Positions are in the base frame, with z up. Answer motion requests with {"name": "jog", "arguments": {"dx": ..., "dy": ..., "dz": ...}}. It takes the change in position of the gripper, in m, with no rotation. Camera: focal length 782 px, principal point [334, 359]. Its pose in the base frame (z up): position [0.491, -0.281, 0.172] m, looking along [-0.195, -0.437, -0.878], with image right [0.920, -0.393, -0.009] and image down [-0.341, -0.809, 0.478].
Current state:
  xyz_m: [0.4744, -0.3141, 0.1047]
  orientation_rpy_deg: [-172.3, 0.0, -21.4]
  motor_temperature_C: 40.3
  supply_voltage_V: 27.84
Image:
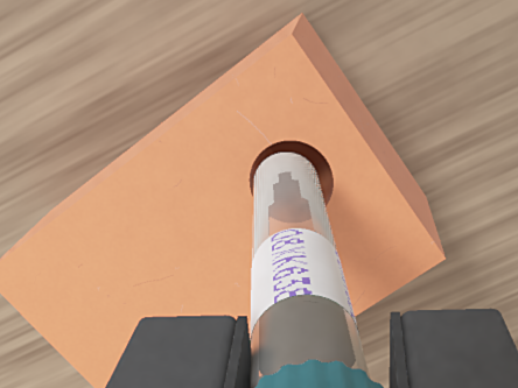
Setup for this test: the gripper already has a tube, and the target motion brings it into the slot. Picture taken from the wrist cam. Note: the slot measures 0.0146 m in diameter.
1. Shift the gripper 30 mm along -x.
{"name": "jog", "arguments": {"dx": -0.0300, "dy": 0.0000, "dz": 0.0000}}
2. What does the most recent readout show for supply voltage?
27.84 V
